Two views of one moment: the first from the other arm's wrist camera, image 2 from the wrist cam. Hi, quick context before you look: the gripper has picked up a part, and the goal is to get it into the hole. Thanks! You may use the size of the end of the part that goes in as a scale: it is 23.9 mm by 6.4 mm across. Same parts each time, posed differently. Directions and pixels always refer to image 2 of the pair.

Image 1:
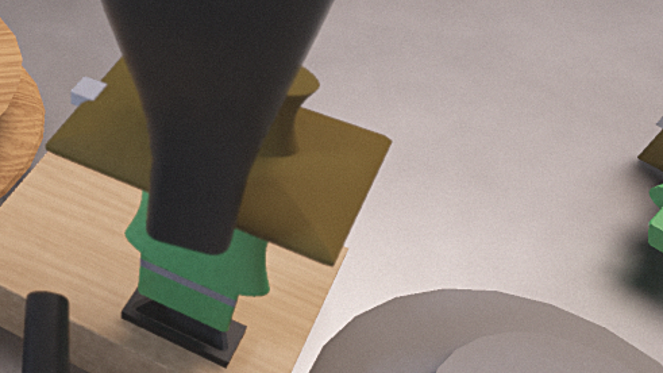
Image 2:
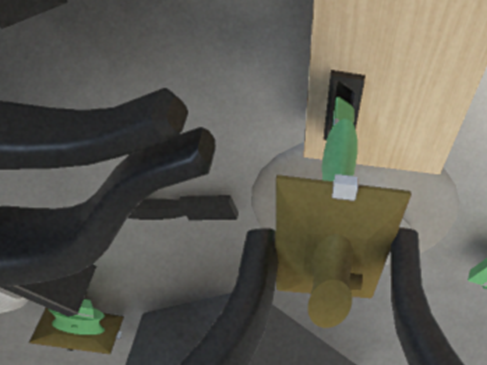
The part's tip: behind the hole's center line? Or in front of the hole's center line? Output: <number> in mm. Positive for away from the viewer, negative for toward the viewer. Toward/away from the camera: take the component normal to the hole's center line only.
0
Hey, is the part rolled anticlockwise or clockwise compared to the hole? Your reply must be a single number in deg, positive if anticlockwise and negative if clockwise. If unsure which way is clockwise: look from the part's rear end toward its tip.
0
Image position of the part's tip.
(341, 124)

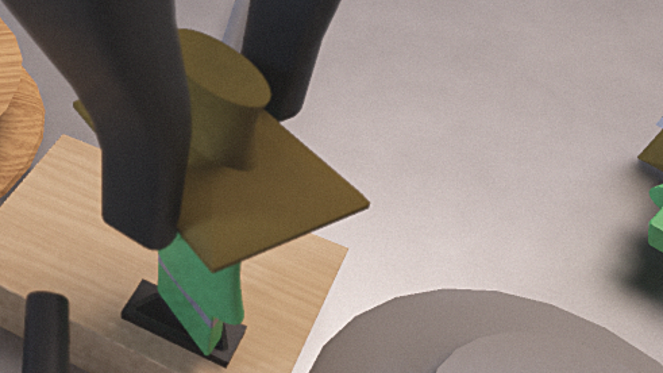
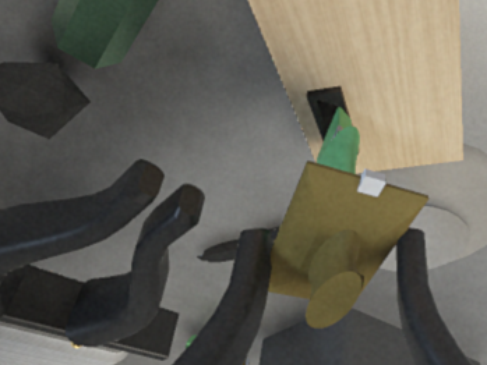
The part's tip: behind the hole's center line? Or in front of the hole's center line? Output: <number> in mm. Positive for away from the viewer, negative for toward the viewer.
+2
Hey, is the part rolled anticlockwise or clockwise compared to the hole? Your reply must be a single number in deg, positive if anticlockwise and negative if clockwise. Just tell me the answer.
-34
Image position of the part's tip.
(335, 135)
